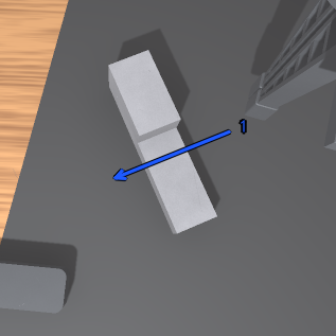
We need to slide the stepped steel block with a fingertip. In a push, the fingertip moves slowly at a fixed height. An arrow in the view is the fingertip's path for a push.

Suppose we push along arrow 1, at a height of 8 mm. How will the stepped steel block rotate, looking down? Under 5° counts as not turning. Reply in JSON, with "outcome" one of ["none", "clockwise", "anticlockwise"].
{"outcome": "clockwise"}
